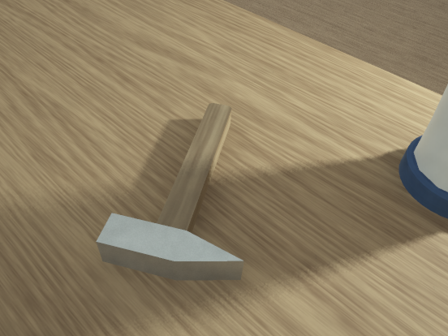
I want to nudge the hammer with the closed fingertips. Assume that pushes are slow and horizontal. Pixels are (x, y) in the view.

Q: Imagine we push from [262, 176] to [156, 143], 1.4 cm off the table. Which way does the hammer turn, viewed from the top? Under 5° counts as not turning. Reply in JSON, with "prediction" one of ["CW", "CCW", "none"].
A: {"prediction": "CCW"}
